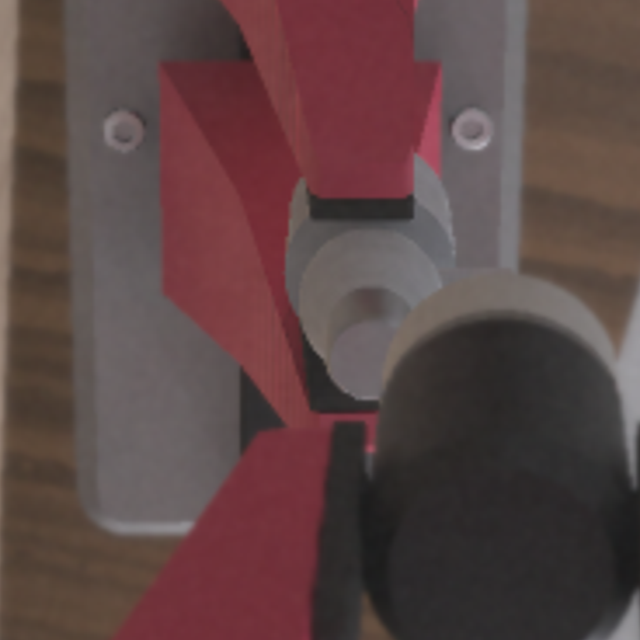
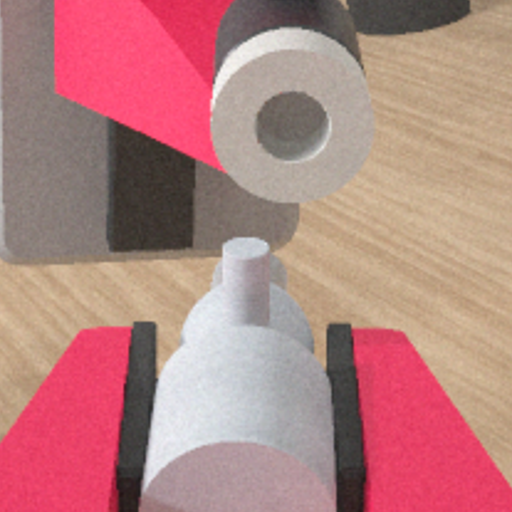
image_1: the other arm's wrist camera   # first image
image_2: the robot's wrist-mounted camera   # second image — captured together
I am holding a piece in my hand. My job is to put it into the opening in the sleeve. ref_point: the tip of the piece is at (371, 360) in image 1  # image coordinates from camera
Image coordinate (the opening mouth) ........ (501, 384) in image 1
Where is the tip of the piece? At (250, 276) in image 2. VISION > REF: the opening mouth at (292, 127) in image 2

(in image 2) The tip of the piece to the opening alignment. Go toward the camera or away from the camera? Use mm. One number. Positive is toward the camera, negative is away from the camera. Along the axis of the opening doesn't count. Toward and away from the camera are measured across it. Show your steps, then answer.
Image 2: tip at (250, 276), opening at (292, 127)
Image 1: tip at (371, 360), opening at (501, 384)
Let g be the gap along the axis, d the offset away from image 2's camera, and s the offset to the right in image 2
s ≈ -3.8 mm
In image 2 it looks 11.4 mm out along the axis: 0.34 g + 0.94 d + 0.04 s = 11.4
In image 1 it looks -8.2 mm across the axis (right is positive): -1.0 d + 0.07 s = -8.2
Solving: g = 12.0 mm, d = 7.9 mm
So: 7.9

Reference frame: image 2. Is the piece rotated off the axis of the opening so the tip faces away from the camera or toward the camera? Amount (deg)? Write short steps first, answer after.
If it were straight, the piece would be seen about 25° from end-on
It's seen about 28° from end-on
Its back end leans 28 - 25 = 3° away from the camera, so its tip points toward the camera
So: 3° toward

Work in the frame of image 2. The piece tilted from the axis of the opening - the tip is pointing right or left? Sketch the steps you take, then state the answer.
Tip at (250, 276)
20 mm back along its center line: (243, 419)
If it were straight, that would be at (251, 404)
The difference has a component of 9.1 px left
At about 14.91 px/mm, that's 9.1 / 14.91 = 0.6 mm
Its back end leans asin(0.6 / 20) = 2° that way, so its tip points right
So: Right

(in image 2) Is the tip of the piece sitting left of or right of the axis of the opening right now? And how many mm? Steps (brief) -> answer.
Tip at (250, 276), opening at (292, 127)
Gap along the axis ≈ 12.0 mm
Pushed straight in, it lands at (250, 216)
Its miss has a component of 45.6 px left
Scale that way ≈ 11.87 px/mm
Offset = 45.6 / 11.87 = 3.8 mm
So: 3.8 mm left
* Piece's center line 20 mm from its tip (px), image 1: (370, 263)
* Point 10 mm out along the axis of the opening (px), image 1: (501, 323)
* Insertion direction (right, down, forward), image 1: [0.00, 0.29, -0.96]
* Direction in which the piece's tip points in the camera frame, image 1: [0.06, 0.26, -0.96]
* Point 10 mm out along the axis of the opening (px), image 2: (295, 171)
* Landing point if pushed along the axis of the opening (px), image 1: (361, 436)

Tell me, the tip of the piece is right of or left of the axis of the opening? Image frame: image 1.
Left

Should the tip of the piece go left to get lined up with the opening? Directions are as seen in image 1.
No
